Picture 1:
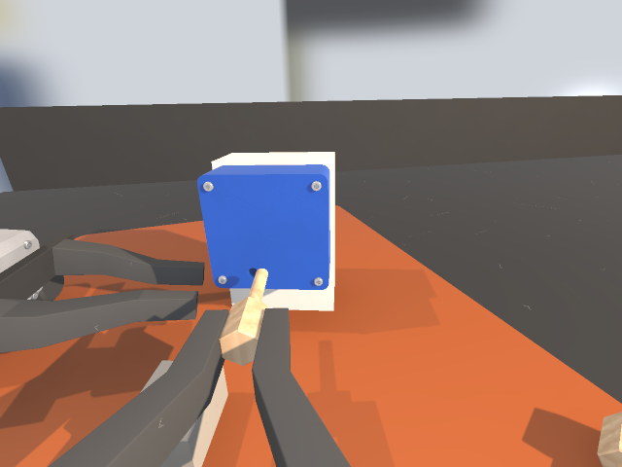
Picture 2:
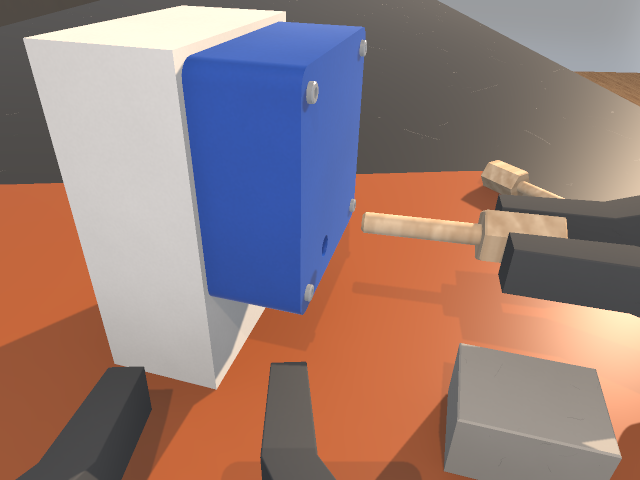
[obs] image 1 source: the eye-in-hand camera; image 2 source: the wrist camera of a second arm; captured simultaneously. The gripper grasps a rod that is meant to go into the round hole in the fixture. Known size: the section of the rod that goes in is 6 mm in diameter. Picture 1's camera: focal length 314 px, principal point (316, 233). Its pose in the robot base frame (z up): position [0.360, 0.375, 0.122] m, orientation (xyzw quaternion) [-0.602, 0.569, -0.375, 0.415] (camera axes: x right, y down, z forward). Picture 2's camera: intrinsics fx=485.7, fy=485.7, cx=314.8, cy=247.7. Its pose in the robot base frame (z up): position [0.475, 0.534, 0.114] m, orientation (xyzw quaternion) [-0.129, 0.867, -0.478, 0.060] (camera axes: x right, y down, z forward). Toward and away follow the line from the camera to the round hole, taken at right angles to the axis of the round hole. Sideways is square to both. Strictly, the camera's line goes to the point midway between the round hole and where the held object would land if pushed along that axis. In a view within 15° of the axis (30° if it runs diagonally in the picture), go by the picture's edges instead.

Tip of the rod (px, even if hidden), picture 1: (262, 272)
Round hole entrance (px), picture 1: (253, 273)
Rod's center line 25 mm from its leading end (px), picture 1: (254, 301)
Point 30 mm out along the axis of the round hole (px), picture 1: (235, 306)
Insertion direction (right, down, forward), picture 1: [0.07, -0.37, 0.92]
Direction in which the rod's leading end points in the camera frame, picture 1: [-0.02, -0.37, 0.93]
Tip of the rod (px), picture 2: (362, 222)
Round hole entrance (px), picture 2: (324, 245)
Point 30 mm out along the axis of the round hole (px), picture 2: (431, 264)
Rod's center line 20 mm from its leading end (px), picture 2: (433, 229)
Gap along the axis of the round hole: 8.9 mm
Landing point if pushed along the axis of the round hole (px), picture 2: (332, 217)
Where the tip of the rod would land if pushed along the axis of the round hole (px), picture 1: (266, 264)
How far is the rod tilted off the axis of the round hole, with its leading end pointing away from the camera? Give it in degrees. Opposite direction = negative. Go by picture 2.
-4.3
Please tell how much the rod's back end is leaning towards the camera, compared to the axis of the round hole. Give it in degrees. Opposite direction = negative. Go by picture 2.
-4.3
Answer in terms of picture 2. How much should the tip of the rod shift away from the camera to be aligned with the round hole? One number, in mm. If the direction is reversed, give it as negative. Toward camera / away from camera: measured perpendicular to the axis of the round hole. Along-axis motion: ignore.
-3.6
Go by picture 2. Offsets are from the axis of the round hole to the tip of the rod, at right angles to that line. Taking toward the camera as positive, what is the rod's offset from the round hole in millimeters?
-3.6 mm
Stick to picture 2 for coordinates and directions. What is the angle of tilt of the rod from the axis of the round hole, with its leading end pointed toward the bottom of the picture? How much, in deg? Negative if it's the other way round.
2.8
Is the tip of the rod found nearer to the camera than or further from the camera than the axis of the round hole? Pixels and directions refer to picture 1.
Nearer
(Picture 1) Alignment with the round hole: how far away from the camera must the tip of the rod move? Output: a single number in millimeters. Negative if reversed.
8.3
